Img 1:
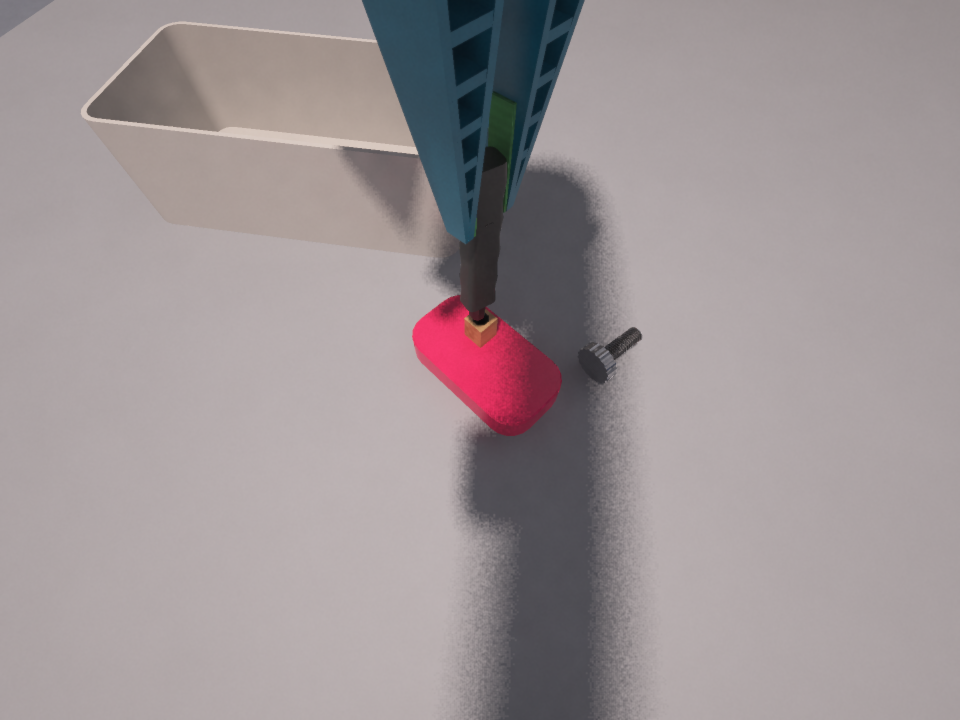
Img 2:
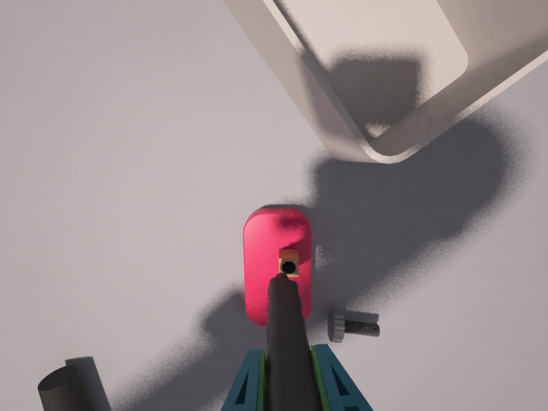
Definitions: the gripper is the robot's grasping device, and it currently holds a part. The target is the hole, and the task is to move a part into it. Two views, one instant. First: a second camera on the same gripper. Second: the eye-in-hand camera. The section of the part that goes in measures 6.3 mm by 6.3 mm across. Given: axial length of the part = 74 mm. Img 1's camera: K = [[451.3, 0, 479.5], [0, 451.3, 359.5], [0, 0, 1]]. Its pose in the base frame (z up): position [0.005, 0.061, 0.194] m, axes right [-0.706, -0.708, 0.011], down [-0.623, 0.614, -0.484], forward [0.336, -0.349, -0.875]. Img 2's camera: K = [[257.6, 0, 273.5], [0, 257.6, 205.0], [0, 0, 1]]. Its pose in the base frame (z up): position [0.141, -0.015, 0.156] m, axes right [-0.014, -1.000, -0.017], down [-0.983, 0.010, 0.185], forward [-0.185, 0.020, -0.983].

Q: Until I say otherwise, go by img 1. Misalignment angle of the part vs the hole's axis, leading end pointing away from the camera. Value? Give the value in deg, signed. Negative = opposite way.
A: -1
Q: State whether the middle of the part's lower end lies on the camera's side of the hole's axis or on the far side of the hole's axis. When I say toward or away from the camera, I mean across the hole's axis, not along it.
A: Camera's side
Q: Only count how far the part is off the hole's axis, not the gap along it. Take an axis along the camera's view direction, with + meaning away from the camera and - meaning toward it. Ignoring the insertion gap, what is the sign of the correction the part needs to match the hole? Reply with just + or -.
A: +
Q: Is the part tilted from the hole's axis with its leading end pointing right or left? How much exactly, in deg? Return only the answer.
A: Left, 1°
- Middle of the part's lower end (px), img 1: (477, 315)
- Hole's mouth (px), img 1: (480, 318)
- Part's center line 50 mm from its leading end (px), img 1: (480, 225)
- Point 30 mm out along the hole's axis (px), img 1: (481, 274)
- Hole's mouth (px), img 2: (288, 267)
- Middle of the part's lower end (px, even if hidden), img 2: (281, 277)
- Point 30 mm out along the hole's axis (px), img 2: (291, 298)
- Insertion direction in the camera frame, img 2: [0.02, -0.19, 0.98]
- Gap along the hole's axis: 8.3 mm
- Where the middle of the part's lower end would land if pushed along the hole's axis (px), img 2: (281, 270)
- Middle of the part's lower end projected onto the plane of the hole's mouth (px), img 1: (476, 325)
